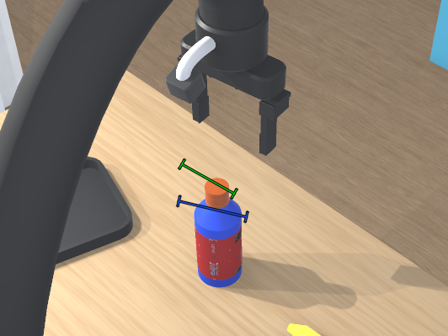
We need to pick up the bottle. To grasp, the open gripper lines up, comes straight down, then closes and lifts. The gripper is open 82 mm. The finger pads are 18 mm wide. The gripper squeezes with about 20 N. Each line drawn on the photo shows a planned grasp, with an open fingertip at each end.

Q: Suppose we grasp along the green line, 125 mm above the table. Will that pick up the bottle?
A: No.
